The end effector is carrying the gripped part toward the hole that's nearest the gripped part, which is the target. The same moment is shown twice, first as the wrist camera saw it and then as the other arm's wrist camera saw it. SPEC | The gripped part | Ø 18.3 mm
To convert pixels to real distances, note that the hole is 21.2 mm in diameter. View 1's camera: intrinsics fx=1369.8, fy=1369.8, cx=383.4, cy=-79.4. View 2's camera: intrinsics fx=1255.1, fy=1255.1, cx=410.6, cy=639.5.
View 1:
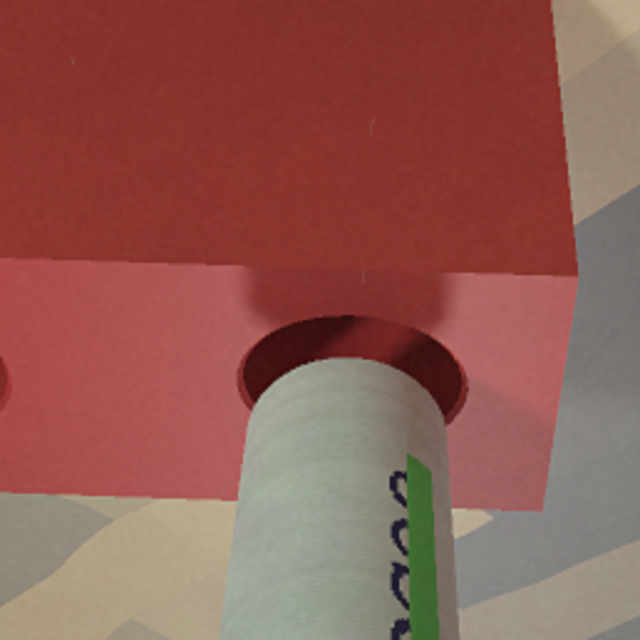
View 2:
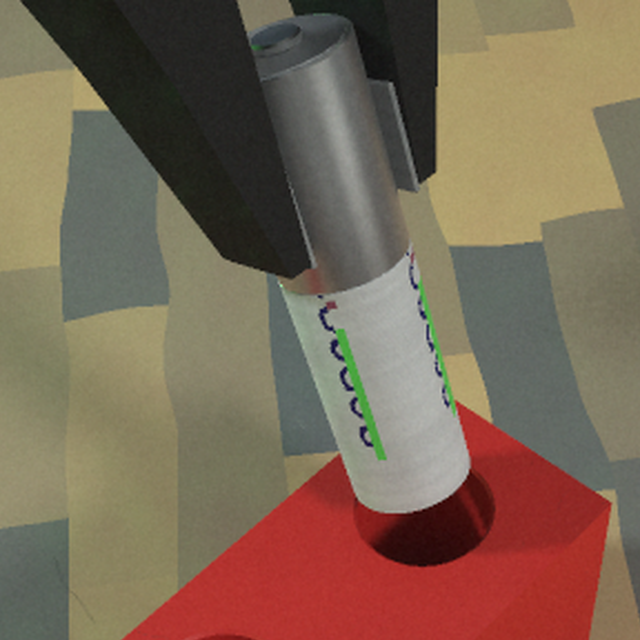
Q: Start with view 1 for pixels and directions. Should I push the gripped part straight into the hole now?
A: Not yet. Swing the gripped part's rear end 18° to the far side, pivoting on its tip. Move the gripped part 2 mm to the far side. Then guide it straight in.
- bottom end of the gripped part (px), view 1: [346, 438]
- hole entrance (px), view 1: [352, 386]
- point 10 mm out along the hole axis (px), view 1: [346, 484]
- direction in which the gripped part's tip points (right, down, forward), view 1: [0.00, -0.34, 0.94]
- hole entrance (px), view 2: [424, 508]
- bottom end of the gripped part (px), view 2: [412, 475]
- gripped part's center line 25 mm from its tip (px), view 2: [368, 336]
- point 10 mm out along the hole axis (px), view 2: [422, 468]
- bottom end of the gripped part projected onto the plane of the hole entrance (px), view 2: [413, 502]
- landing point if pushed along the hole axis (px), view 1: [350, 374]
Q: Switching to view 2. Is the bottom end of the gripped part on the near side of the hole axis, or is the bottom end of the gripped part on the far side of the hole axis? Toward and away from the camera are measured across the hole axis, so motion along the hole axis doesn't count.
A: far side
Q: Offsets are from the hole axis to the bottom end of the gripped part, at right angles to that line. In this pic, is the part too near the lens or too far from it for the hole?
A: Too far
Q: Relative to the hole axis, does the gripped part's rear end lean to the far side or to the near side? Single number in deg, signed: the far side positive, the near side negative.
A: 14
